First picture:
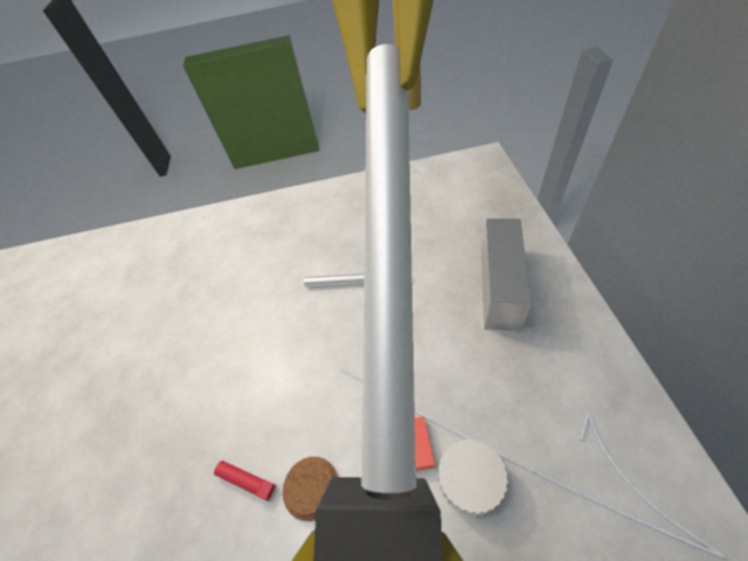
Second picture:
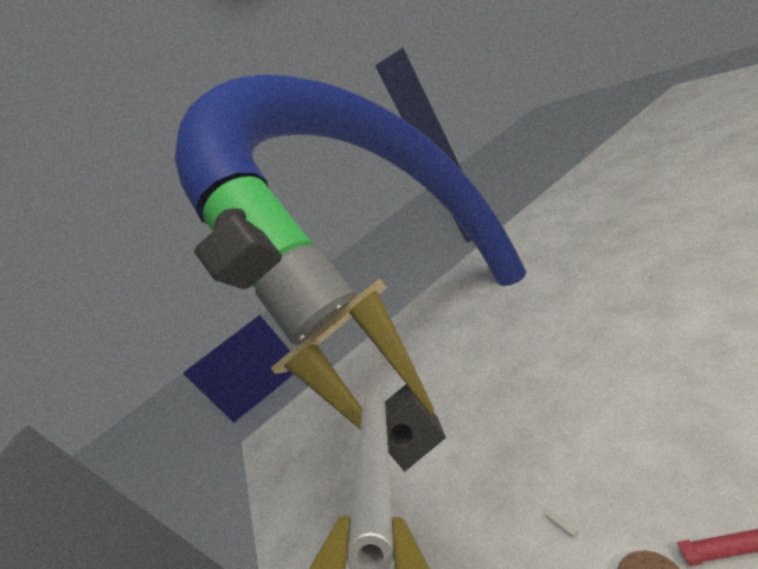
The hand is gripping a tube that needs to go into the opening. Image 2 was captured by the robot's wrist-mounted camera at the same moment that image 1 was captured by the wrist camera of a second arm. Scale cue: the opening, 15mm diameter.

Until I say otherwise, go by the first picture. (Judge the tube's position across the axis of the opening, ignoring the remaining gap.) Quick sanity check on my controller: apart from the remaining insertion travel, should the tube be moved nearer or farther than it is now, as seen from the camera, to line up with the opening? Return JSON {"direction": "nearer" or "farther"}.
{"direction": "farther"}
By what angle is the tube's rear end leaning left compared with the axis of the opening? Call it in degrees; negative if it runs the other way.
0
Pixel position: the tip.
(388, 484)
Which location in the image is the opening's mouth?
(389, 492)
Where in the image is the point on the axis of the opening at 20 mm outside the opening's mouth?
(388, 428)
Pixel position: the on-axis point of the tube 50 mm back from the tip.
(388, 299)
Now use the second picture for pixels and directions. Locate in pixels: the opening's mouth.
(401, 435)
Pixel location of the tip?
(374, 405)
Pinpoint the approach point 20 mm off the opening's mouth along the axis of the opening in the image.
(403, 448)
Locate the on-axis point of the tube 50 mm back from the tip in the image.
(373, 438)
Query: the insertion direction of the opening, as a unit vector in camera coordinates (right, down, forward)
[0.00, -0.03, 1.00]
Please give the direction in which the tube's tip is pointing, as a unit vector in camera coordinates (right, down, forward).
[0.00, -0.03, 1.00]
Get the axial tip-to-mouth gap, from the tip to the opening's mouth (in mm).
10 mm
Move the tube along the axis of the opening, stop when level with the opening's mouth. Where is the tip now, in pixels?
(374, 401)
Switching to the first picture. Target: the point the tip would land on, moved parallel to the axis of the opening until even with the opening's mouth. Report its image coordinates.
(388, 525)
